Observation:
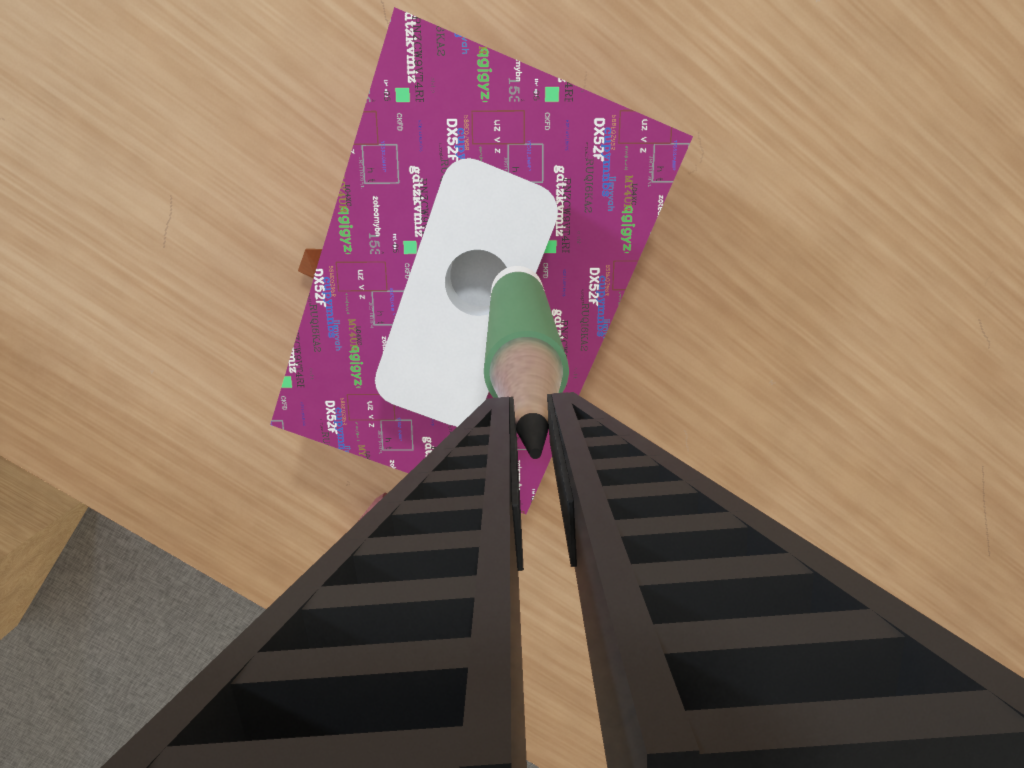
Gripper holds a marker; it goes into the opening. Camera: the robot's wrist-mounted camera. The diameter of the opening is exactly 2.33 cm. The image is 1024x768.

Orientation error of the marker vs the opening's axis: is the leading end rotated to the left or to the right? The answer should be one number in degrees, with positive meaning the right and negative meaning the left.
-1
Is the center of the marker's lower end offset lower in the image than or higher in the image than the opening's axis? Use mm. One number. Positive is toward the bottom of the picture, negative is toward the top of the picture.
1.7
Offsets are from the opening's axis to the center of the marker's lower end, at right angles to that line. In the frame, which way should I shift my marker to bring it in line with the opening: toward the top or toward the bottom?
top
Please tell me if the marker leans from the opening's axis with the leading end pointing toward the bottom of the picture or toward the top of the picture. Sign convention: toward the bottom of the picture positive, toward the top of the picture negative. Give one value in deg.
-3
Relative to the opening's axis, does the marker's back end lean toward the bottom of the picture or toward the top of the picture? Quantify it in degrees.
Down, 3°
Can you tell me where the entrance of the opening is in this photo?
[477, 283]
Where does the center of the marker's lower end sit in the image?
[517, 291]
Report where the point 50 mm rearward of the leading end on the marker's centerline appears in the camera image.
[521, 327]
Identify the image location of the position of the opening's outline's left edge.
[444, 283]
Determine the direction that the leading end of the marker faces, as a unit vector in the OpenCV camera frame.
[-0.01, -0.33, 0.94]
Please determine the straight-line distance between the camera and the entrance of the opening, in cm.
22.1 cm
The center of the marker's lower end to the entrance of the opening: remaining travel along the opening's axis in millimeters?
Can't tell exactly from nearly end-on: about 0 to 12 mm. A look from the side would settle it.
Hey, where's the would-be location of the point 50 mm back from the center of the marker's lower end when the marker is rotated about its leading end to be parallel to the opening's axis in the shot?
[518, 318]
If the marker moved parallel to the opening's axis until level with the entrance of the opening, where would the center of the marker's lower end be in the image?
[516, 287]
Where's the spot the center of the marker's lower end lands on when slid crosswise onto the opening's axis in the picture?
[476, 286]
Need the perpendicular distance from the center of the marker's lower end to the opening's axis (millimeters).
13.8 mm
